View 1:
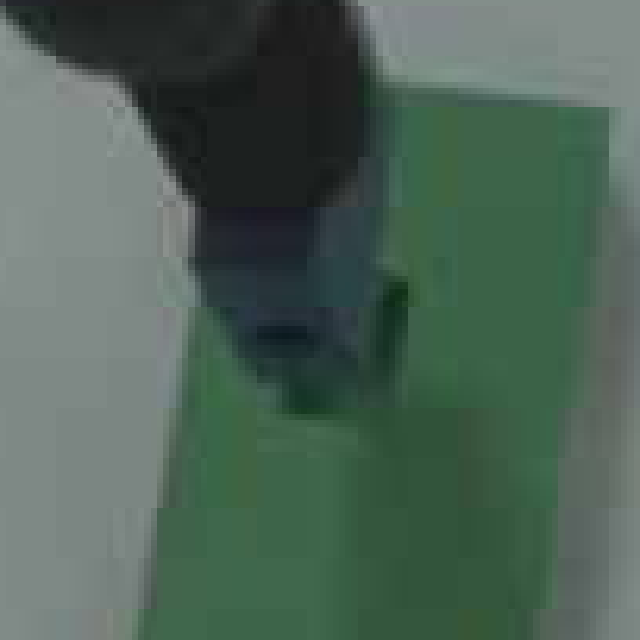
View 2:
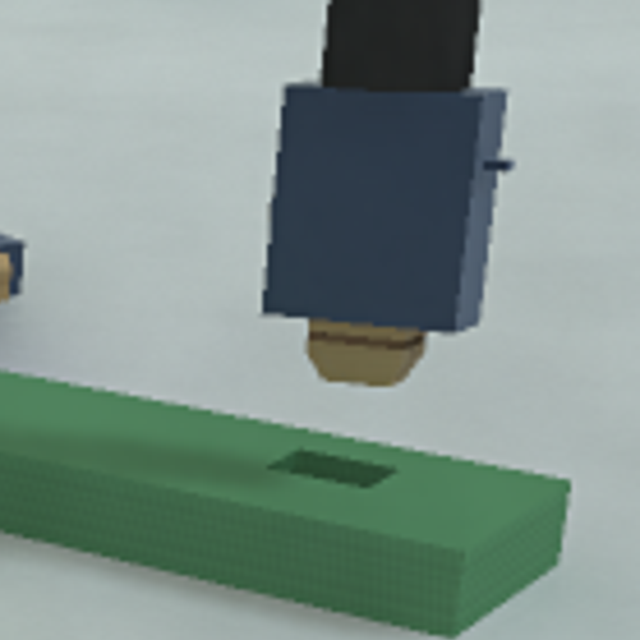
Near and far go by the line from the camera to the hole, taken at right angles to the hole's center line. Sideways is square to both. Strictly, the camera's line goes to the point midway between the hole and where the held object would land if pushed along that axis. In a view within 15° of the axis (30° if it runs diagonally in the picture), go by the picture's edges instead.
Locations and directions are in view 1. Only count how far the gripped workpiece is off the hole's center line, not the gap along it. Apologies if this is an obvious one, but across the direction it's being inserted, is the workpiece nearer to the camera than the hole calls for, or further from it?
further
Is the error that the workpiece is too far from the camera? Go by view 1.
Yes
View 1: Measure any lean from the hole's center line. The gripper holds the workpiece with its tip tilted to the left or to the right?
The tip is tilted to the right.
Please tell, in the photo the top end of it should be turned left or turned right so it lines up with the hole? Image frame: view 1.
right
